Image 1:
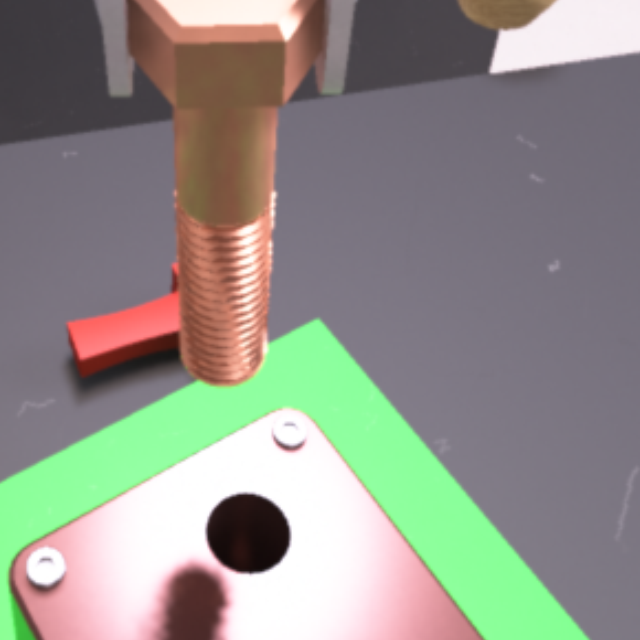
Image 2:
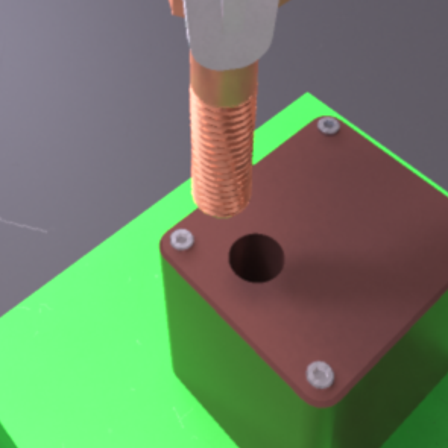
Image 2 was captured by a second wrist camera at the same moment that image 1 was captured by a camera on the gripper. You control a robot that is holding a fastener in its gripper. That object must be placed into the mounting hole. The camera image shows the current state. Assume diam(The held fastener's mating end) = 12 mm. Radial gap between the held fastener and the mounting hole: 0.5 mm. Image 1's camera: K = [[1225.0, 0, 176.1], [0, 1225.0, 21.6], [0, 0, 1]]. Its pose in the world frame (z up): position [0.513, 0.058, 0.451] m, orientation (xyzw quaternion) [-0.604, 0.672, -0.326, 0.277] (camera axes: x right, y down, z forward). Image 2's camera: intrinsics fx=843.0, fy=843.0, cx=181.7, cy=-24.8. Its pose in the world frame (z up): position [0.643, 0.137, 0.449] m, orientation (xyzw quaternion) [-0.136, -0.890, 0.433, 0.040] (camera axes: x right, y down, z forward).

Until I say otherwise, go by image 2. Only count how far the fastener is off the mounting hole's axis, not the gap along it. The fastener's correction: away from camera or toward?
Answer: Away from the camera.
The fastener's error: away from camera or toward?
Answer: Toward the camera.
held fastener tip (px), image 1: (222, 352)
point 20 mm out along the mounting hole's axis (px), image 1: (256, 458)
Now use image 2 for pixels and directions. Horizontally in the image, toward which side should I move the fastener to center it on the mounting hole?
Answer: The right.
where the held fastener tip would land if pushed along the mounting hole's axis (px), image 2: (224, 283)
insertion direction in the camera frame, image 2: [0.05, 0.78, 0.62]
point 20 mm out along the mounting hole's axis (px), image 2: (257, 204)
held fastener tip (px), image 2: (221, 194)
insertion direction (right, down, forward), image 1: [-0.02, 0.77, 0.63]
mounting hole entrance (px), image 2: (256, 257)
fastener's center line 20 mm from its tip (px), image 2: (222, 130)
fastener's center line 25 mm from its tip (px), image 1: (224, 233)
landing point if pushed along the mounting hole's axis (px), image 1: (213, 478)
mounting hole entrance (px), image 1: (248, 532)
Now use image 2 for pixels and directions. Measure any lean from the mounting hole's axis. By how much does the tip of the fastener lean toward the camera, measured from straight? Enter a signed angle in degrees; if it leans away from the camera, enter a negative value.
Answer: -2.0°
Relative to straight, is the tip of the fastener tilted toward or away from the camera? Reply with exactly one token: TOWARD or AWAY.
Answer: AWAY
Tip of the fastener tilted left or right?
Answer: Left
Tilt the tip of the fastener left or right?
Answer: Right
